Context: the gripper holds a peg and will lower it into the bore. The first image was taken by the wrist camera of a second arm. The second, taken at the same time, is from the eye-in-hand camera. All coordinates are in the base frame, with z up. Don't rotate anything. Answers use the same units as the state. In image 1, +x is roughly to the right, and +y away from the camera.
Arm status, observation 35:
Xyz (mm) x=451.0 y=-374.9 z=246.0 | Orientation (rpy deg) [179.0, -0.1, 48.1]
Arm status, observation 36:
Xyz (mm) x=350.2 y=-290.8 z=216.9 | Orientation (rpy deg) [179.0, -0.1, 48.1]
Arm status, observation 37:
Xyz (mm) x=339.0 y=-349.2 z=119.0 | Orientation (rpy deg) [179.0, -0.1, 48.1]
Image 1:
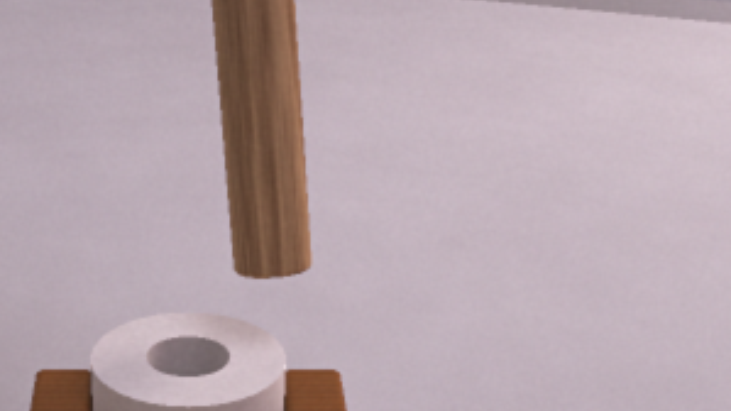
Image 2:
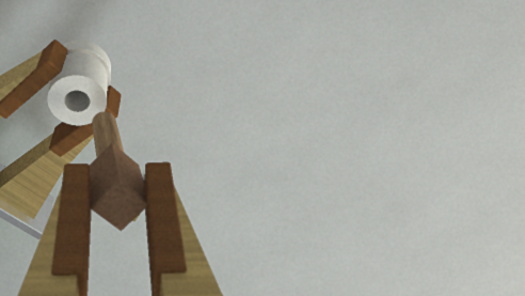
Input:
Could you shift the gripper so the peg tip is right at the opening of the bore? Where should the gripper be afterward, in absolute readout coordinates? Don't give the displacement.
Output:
x=330.1 y=-353.9 z=110.9

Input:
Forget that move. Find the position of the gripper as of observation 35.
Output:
x=451.0 y=-374.9 z=246.0

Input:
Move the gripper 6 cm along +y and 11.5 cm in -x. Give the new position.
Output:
x=224.0 y=-289.2 z=119.0
